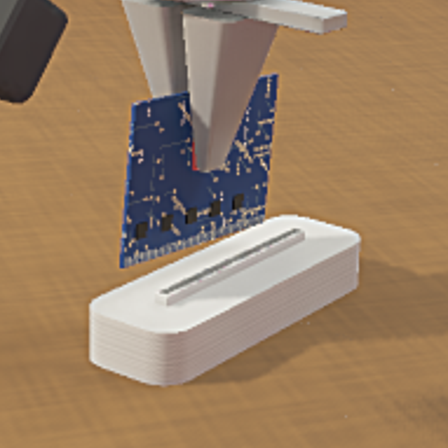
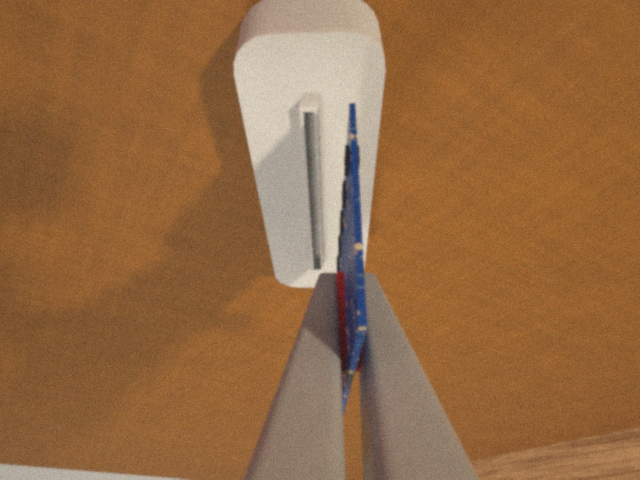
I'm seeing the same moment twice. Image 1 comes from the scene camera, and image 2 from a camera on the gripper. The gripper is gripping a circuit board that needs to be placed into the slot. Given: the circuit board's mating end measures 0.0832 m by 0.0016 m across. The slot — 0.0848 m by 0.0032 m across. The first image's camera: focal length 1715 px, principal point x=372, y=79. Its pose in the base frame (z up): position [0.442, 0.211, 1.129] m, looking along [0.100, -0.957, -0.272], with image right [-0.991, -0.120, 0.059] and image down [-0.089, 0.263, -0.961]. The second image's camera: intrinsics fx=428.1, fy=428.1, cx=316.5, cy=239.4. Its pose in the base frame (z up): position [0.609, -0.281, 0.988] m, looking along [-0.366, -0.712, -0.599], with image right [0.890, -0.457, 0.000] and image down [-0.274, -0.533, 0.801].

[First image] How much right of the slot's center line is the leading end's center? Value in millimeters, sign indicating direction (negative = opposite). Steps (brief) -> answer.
Leading end at x=195, y=244, slot at x=234, y=259
Gap along the axis ≈ 6.6 mm
Pushed straight in, it lands at x=194, y=260
Its miss has a component of 39.2 px left
Scale that way ≈ 2.65 px/mm
Offset = 39.2 / 2.65 = 14.8 mm
=> -14.8
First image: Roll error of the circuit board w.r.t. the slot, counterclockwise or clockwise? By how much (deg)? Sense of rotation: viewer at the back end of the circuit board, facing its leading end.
Clockwise, 2 degrees
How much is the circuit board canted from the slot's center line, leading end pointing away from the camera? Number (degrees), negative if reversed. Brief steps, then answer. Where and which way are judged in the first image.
If it were straight, the circuit board would be seen about 68° from end-on
It's seen about 71° from end-on
Its back end leans 71 - 68 = 3° away from the camera, so its leading end points towards the camera
=> -3
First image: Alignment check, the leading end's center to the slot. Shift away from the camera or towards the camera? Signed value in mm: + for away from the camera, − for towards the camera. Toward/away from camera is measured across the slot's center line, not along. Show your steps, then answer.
The first image: leading end at x=195, y=244, slot at x=234, y=259
The second image: leading end at x=343, y=201, slot at x=313, y=207
Let g be the gap along the axis, d the offset away from the first image's camera, and s the offset to the right in the first image
s ≈ -14.8 mm
In the first image it looks 5.3 mm out along the axis: 0.93 g + 0.37 d = 5.3
In the second image it looks 10.3 mm across the axis (right is positive): 0.63 d - 0.78 s = 10.3
Solving: g = 6.5 mm, d = -2.0 mm
=> 2.0
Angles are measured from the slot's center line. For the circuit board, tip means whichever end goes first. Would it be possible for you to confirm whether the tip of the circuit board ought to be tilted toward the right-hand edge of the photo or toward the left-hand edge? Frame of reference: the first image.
It ought to be tilted toward the right-hand edge.
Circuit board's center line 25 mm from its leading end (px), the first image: x=200, y=181
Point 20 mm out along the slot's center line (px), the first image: x=235, y=210
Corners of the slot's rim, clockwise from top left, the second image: x=303, y=113, x=314, y=113, x=320, y=269, x=313, y=269
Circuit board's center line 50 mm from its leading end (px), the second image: x=347, y=343
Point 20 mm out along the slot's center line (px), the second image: x=313, y=251
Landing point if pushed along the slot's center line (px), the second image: x=343, y=187
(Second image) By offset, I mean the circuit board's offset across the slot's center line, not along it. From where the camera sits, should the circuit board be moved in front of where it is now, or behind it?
behind
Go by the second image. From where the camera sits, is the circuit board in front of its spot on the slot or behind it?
in front
